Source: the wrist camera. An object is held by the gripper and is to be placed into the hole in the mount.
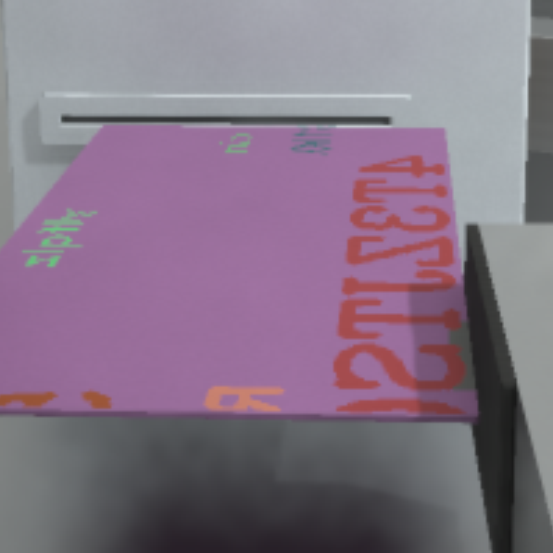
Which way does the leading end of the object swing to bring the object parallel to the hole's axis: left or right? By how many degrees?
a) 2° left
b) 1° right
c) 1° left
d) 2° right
a

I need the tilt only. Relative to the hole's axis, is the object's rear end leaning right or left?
Left

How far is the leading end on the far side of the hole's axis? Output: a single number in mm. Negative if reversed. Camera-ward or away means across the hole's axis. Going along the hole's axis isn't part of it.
-3.9

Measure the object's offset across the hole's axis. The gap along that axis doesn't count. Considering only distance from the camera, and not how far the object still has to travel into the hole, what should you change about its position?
Move it farther from the camera

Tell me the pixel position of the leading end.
(273, 128)

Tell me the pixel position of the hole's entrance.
(225, 121)

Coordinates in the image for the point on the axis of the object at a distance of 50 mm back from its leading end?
(229, 254)

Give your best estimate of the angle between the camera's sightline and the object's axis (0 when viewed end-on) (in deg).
18°

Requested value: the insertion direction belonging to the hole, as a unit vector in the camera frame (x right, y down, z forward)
[0.00, -0.21, 0.98]

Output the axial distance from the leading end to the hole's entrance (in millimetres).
8.7 mm

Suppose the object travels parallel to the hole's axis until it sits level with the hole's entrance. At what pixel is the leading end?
(277, 113)

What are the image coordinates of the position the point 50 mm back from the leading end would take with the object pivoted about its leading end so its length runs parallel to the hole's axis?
(242, 254)
